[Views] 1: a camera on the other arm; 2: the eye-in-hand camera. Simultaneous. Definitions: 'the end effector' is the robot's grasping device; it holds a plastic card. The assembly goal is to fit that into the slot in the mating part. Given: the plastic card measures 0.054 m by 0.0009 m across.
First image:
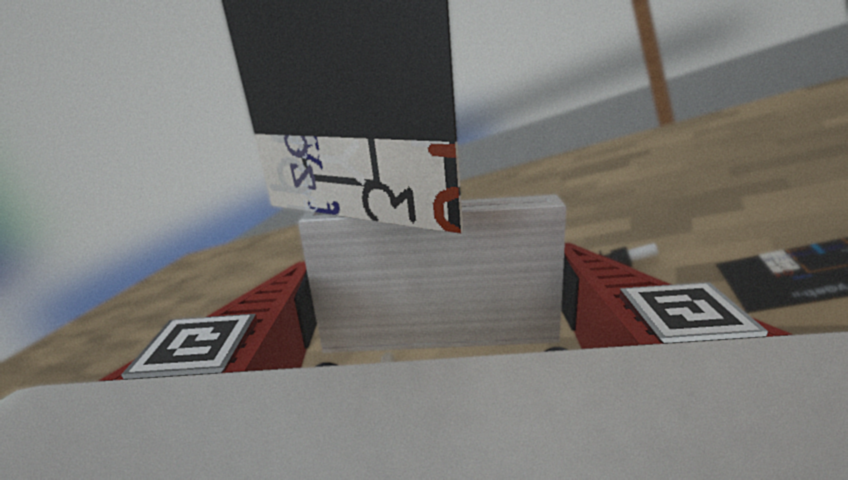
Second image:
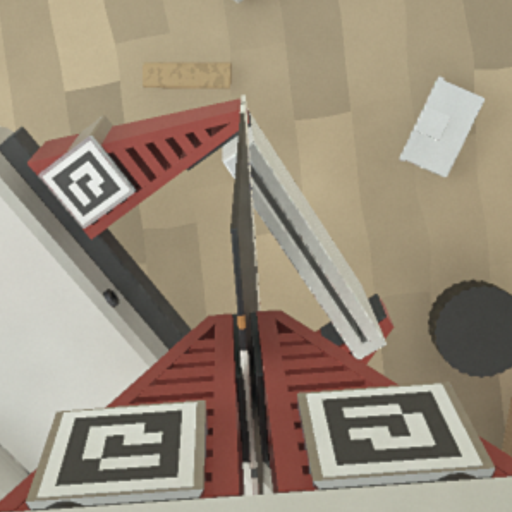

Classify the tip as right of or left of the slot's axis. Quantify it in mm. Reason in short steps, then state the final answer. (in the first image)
Tip at (355, 217), slot at (430, 206)
Gap along the axis ≈ 0.2 mm
Pushed straight in, it lands at (355, 218)
Its miss has a component of 75.1 px left
Scale that way ≈ 4.31 px/mm
Offset = 75.1 / 4.31 = 17.4 mm
Answer: 17.4 mm left

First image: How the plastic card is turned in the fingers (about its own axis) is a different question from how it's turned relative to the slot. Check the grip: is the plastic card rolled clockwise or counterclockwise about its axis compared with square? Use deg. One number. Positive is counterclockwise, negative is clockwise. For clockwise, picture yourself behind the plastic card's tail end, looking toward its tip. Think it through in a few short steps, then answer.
Across its tip, its midline runs from (276, 206) to (456, 232)
Square in the fingers, that would run from (276, 206) to (456, 232)
So it's rolled about 0°
Answer: 0

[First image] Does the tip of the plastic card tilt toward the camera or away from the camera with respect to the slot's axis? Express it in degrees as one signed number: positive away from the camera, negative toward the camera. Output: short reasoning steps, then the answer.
If it were straight, the plastic card would be seen about 71° from end-on
It's seen about 69° from end-on
Its tail end leans 71 - 69 = 2° toward the camera, so its tip points away from the camera
Answer: 2

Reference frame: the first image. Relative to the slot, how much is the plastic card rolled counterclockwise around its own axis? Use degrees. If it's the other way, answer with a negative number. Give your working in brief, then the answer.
Across its tip, its midline runs from (276, 206) to (456, 232)
Matched to the slot, that would run from (246, 226) to (468, 209)
So it's rolled about 29° clockwise
Answer: -29

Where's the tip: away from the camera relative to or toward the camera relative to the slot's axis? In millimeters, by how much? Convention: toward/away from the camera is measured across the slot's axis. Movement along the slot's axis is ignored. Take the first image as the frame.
3.2 mm toward

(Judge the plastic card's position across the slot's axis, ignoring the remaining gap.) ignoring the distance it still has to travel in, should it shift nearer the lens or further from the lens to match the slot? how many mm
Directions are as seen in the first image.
further from the lens, 3.2 mm
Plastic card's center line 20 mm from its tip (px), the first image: (340, 129)
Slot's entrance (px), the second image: (309, 258)
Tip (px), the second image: (252, 213)
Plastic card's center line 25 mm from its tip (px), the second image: (251, 253)
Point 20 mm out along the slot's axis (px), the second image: (319, 292)
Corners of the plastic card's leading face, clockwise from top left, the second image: (242, 102), (246, 101), (260, 313), (257, 313)
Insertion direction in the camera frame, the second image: [0.00, -0.42, 0.91]
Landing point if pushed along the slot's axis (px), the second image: (252, 213)
